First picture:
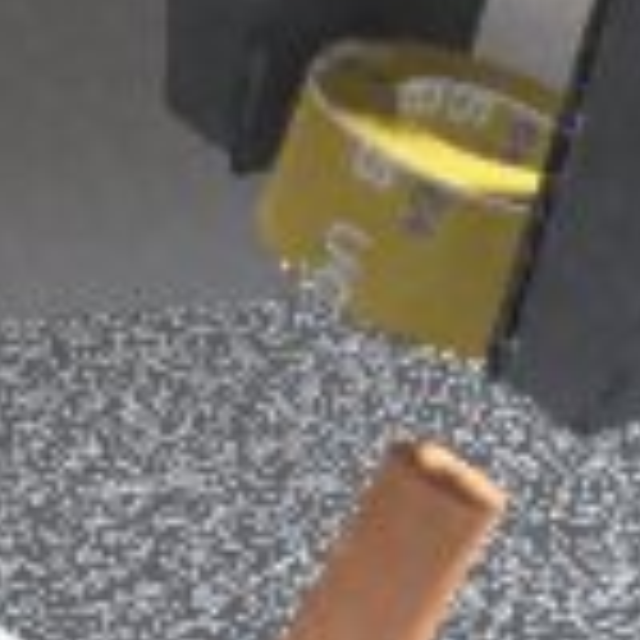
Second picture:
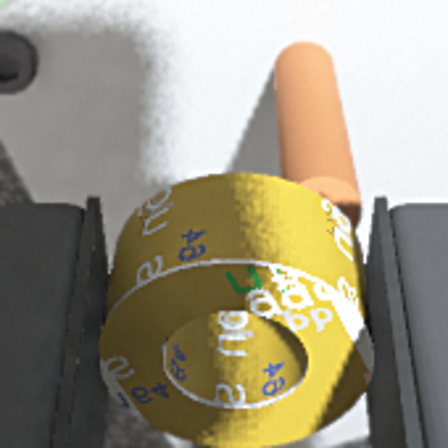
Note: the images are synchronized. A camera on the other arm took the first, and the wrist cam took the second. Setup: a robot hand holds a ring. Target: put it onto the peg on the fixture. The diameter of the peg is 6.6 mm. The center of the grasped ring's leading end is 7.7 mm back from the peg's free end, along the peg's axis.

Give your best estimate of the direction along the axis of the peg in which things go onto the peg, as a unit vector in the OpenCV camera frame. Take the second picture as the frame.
[0.01, -0.34, 0.94]

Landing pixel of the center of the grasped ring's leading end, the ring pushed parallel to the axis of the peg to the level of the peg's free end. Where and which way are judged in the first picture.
(362, 401)

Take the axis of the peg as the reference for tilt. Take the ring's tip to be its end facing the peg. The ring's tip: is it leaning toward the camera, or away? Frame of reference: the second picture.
toward

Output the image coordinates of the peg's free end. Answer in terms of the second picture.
(322, 211)

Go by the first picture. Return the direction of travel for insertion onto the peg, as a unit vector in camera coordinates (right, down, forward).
[-0.46, 0.86, 0.20]

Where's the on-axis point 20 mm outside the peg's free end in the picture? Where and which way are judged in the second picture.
(345, 384)

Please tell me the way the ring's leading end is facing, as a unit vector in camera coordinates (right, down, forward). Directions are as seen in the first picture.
[-0.32, 0.88, 0.34]

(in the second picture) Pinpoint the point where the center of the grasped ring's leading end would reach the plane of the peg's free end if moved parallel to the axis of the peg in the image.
(239, 208)

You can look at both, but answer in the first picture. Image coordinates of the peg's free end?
(447, 474)

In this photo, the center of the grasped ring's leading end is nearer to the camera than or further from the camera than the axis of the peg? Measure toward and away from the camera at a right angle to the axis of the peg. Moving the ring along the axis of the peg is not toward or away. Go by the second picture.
nearer

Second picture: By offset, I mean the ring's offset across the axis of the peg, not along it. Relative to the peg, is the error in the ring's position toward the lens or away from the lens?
Toward the lens

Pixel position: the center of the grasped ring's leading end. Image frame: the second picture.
(238, 264)

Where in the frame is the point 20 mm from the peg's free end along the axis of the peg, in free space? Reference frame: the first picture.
(633, 135)

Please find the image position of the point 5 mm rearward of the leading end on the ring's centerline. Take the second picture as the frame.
(237, 317)

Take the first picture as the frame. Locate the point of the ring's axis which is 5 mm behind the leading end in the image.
(462, 190)

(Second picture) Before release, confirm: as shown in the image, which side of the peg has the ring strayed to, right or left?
Left

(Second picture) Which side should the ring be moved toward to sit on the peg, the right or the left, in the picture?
right

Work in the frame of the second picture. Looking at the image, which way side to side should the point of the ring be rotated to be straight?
Left

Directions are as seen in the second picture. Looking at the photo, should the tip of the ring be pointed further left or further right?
It should be pointed further left.

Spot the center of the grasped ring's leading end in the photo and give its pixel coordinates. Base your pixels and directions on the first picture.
(430, 275)

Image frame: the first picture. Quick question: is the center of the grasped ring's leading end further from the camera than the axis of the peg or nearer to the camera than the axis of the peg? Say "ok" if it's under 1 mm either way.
further

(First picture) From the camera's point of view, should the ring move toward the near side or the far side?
Toward the near side.
